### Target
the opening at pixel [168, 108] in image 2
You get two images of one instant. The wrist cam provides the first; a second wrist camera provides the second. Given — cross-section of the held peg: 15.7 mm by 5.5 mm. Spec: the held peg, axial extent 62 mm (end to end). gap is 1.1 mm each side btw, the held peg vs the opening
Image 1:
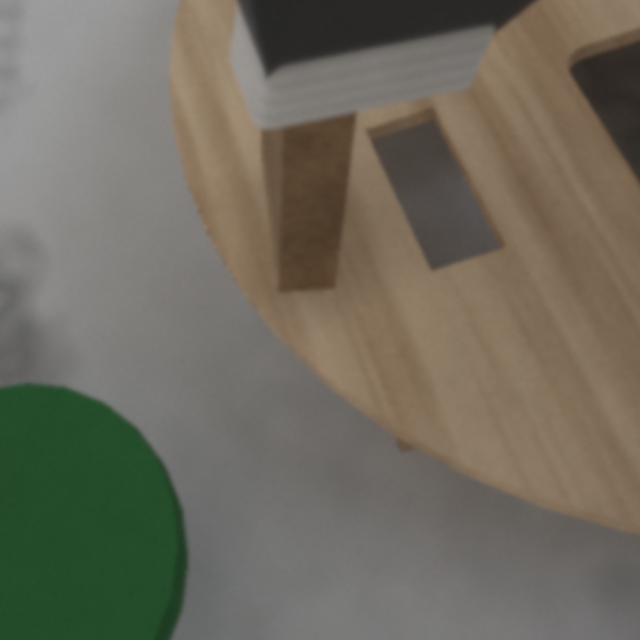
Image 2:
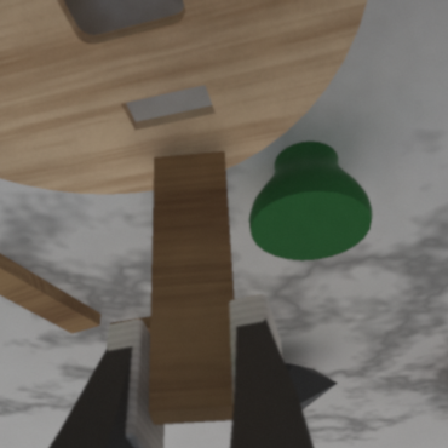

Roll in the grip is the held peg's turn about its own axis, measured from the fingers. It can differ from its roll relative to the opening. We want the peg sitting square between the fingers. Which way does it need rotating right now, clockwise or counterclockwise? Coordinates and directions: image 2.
It needs rotating counterclockwise, by 11°.
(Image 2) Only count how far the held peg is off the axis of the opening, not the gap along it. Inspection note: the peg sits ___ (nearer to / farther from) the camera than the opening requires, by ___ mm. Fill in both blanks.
Farther from, 14 mm
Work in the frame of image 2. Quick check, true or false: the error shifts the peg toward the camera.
False
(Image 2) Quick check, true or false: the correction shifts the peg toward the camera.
True
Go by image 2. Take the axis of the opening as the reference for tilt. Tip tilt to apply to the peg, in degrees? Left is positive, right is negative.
-2°
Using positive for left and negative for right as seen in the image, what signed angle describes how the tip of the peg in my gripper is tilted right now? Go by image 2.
2°
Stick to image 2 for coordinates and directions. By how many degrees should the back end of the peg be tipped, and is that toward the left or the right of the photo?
2°, toward the left.
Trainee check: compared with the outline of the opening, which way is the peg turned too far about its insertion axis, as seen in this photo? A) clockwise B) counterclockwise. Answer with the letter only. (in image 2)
A
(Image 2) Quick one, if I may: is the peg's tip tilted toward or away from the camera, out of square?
Away
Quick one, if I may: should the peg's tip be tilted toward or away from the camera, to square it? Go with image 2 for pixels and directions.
Toward
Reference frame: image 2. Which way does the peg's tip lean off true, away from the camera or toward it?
Away
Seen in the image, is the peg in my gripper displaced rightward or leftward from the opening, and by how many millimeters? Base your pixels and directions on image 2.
Rightward, 5 mm
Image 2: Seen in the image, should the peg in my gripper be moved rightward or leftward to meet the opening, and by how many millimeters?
Leftward, 5 mm
